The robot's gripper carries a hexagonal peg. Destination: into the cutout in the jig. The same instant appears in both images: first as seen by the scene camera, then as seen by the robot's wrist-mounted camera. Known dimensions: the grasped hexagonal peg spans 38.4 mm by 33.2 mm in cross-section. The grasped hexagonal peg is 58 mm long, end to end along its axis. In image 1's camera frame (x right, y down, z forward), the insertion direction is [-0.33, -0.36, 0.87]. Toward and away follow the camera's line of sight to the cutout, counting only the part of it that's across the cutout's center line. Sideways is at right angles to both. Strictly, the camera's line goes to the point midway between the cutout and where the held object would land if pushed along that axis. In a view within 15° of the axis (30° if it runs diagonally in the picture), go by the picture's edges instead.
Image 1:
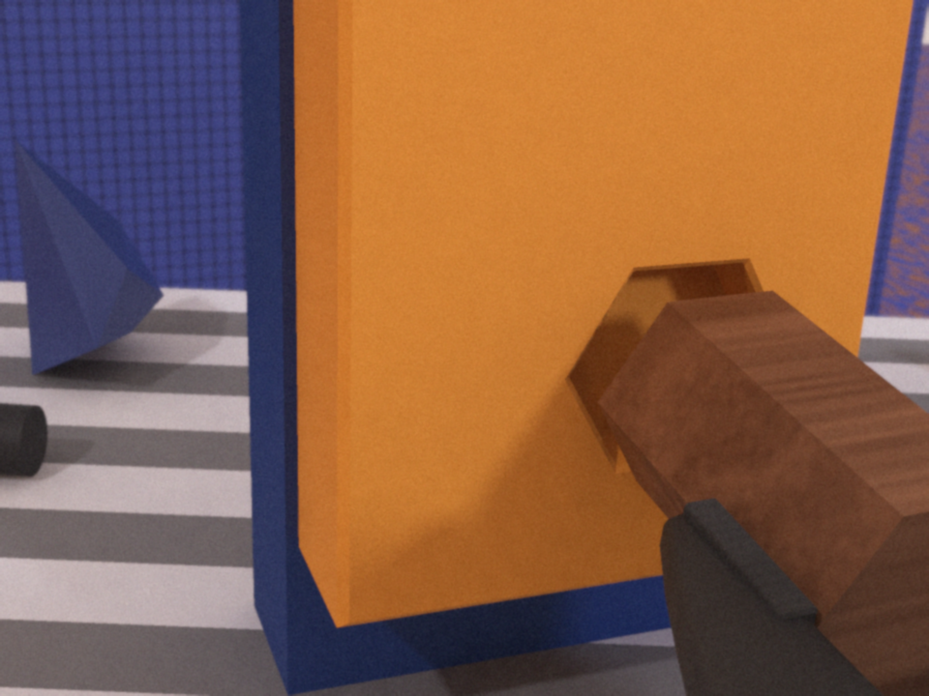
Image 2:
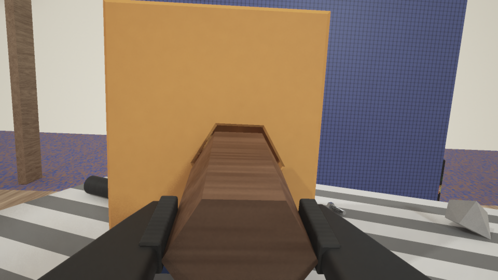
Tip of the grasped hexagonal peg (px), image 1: (703, 387)
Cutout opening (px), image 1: (681, 367)
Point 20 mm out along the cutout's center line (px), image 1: (743, 415)
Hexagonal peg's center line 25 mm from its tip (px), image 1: (789, 471)
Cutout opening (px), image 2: (237, 165)
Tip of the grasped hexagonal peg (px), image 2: (236, 170)
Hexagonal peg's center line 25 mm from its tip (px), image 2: (238, 198)
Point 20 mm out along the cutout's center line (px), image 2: (236, 177)
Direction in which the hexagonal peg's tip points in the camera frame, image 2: [-0.06, -0.29, 0.96]
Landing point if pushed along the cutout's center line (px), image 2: (237, 165)
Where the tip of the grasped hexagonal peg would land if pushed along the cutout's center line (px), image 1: (680, 369)

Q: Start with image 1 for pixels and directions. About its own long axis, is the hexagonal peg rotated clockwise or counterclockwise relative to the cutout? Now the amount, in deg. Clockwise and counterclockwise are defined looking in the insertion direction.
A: 0.0 degrees

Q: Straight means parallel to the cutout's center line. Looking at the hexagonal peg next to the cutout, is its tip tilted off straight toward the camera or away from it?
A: Its tip is tilted off toward the camera.

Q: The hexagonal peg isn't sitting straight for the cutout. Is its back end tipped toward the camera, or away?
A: Away

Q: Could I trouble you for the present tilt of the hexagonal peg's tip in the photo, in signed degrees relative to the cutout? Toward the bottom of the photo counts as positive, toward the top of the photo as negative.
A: -4.3°

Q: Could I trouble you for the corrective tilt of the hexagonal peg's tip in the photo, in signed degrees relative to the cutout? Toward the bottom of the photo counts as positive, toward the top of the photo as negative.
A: +4.3°

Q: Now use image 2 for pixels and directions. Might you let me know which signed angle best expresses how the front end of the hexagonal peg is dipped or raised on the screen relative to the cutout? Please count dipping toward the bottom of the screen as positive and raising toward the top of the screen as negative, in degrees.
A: -7.7°

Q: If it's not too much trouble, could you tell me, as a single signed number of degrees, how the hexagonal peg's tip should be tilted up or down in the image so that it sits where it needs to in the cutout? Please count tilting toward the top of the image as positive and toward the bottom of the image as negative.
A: -7.7°
